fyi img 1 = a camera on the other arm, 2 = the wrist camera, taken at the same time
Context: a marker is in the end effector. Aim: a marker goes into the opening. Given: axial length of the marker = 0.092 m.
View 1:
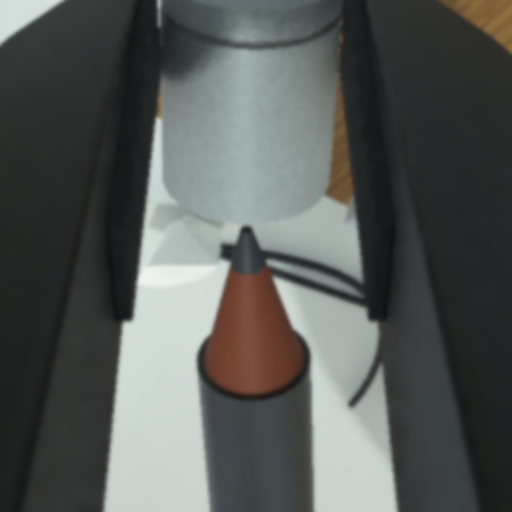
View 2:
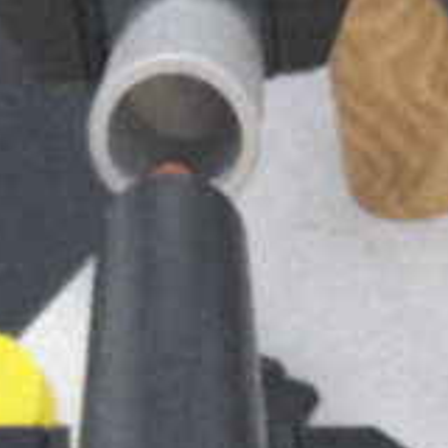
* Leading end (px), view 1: [246, 229]
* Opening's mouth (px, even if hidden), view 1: [245, 176]
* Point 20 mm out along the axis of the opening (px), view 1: [240, 309]
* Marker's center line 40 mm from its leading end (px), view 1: [259, 463]
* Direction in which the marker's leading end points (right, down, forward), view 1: [-0.04, -0.87, -0.49]
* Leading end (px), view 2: [172, 165]
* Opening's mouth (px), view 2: [174, 139]
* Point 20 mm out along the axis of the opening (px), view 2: [159, 210]
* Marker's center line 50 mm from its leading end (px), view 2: [172, 394]
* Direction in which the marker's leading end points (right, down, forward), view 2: [-0.02, -0.55, 0.84]
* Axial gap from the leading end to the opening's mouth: 8 mm
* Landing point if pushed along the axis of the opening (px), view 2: [177, 140]
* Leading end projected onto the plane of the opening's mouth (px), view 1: [248, 176]

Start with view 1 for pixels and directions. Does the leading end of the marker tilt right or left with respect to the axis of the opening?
Left

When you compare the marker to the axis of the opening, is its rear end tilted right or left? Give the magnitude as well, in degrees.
Right, 4°

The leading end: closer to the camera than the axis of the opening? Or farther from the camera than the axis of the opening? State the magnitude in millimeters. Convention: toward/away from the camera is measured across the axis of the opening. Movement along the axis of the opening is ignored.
0 mm

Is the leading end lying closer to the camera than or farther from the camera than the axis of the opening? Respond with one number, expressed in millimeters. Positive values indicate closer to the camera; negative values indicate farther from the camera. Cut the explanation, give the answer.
0
